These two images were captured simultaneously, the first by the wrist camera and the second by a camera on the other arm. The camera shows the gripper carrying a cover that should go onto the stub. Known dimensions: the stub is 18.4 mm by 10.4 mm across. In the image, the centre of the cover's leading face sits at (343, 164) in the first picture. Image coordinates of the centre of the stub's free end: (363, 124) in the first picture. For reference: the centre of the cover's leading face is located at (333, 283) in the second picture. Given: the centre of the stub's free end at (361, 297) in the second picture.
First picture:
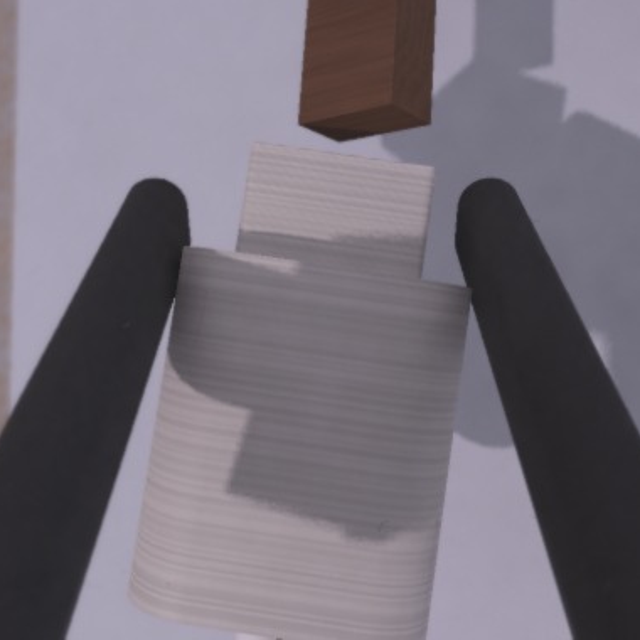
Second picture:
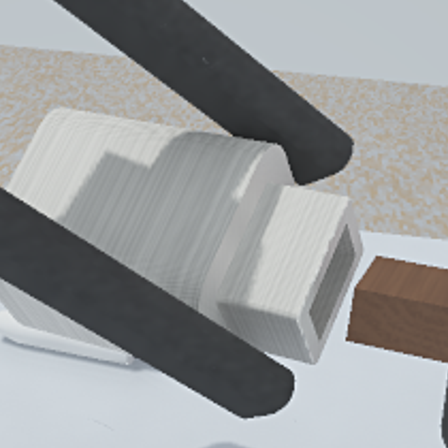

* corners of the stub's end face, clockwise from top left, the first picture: (297, 124), (391, 103), (430, 124), (338, 142)
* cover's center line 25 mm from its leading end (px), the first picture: (320, 322)
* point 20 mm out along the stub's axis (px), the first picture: (355, 249)
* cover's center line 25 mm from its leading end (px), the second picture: (215, 256)
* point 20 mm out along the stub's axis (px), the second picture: (258, 275)
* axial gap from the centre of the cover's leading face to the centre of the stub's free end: 6 mm
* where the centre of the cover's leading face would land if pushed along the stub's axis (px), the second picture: (365, 289)
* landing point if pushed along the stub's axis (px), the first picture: (346, 127)
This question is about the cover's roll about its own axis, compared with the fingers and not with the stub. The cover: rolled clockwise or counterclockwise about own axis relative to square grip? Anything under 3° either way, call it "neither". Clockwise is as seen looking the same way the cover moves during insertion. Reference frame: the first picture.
neither
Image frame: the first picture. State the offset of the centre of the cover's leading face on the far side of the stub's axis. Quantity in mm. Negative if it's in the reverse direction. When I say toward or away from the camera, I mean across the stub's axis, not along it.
2
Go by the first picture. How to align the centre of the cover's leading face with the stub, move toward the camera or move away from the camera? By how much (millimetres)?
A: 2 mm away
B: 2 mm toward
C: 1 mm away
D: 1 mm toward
B
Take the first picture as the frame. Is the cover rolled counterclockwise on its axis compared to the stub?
no
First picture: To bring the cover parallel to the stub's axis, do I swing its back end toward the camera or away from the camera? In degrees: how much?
7° toward
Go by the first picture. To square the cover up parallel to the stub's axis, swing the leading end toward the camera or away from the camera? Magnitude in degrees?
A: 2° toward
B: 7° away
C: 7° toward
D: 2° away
B
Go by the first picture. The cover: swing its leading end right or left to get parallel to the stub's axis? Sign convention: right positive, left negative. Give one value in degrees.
-5
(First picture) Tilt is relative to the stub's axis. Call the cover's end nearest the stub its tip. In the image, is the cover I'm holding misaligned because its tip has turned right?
Yes
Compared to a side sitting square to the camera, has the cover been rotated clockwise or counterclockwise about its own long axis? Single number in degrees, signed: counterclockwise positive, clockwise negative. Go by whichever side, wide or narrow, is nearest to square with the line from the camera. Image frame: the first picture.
1
